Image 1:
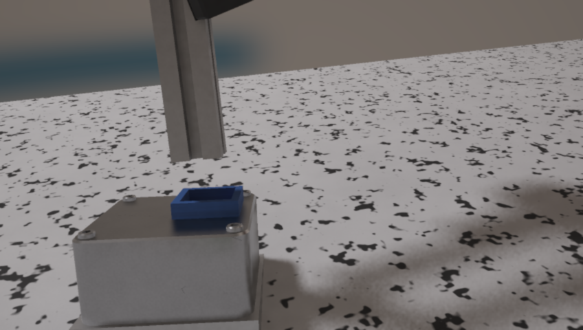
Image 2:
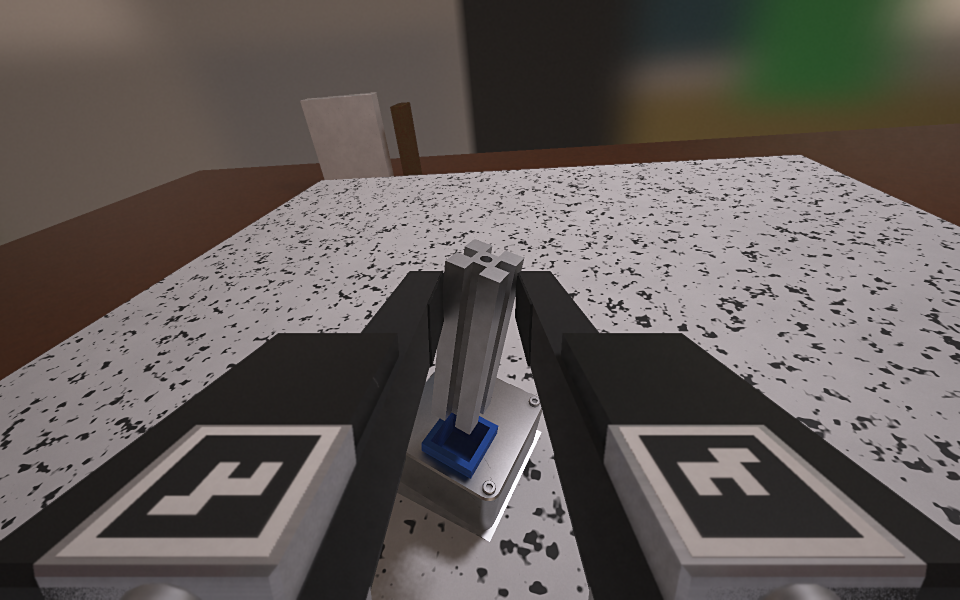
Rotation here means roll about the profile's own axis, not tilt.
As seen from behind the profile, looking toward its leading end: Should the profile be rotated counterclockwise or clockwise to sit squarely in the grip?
counterclockwise
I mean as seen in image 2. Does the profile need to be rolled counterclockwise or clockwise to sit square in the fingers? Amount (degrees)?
counterclockwise, 28°
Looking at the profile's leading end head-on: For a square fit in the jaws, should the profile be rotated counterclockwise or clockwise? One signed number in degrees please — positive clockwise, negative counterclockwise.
28
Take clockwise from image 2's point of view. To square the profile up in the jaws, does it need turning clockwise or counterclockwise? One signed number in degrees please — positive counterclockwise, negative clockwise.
28
